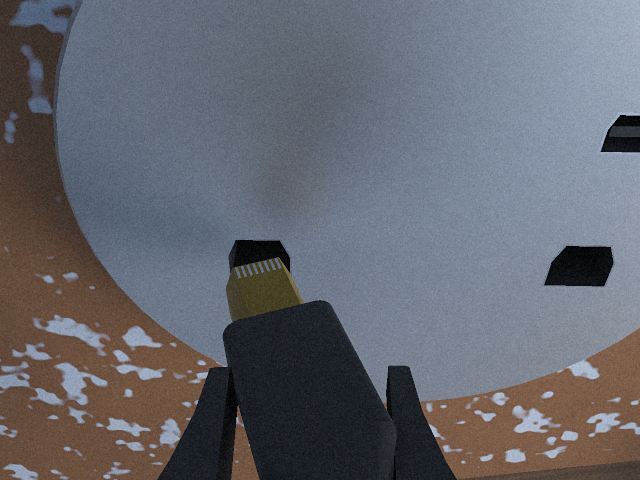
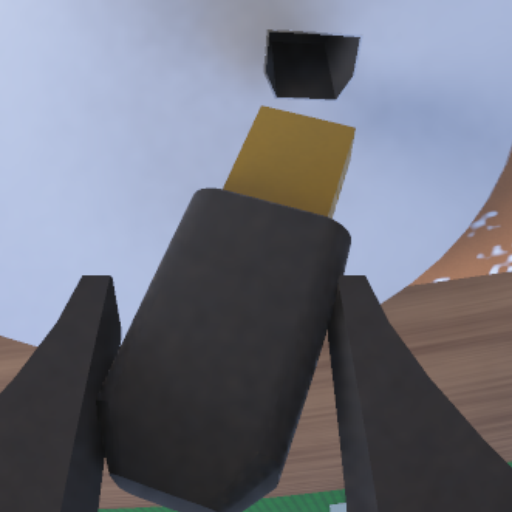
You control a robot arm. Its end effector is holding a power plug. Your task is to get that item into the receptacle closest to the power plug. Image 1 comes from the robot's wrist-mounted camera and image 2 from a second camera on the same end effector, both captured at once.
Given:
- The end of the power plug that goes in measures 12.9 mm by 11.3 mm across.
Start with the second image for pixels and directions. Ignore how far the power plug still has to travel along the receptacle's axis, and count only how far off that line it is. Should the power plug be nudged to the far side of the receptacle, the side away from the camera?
No
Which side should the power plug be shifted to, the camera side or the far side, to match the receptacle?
The camera side, 4 mm.
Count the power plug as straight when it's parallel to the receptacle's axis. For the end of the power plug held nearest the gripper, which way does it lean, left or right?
left
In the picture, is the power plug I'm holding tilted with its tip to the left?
No
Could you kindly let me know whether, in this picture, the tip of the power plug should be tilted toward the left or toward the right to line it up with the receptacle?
The tip should be tilted toward the left.
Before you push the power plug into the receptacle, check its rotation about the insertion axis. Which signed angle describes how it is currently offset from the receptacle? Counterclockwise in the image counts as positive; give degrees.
+2°
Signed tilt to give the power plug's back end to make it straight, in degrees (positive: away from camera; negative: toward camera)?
-3°
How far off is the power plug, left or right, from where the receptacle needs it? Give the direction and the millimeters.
2 mm left
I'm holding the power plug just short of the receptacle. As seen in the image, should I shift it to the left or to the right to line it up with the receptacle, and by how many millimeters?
To the right, 2 mm
